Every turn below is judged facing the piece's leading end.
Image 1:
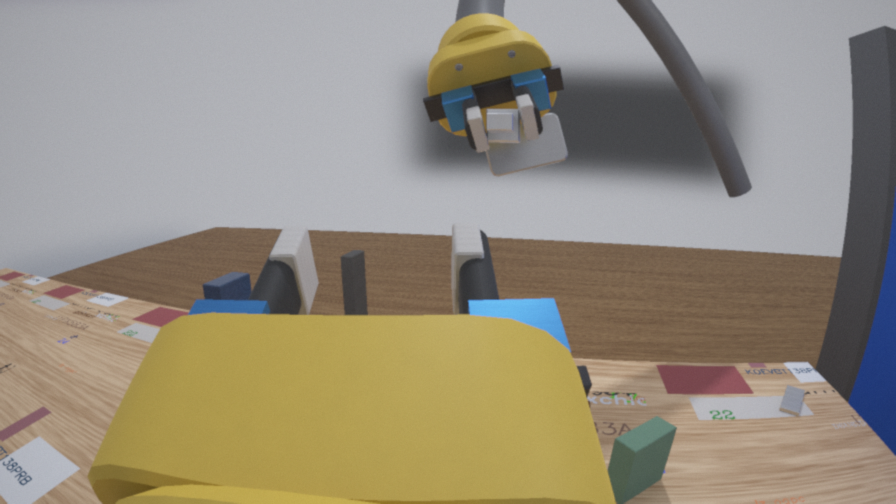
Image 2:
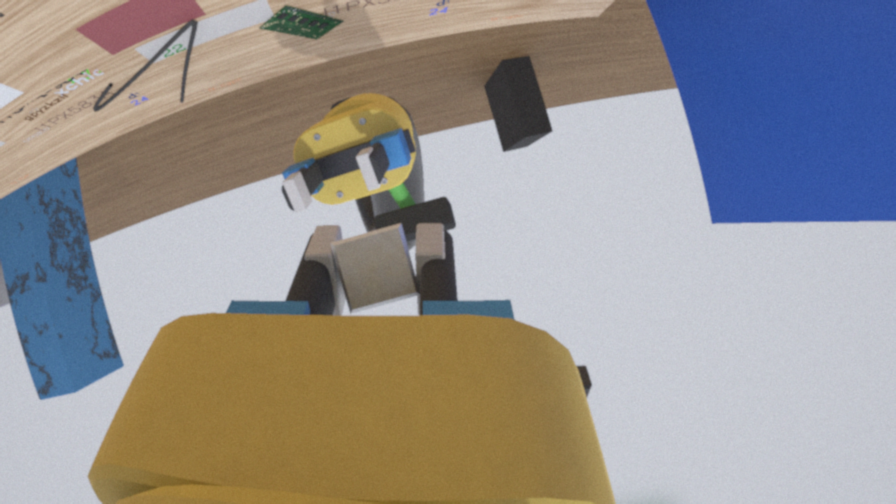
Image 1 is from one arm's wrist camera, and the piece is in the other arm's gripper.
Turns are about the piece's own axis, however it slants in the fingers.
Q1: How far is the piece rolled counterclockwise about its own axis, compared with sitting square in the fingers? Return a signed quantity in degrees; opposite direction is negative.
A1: -14.7

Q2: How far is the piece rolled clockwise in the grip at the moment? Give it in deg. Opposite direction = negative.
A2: 14.7
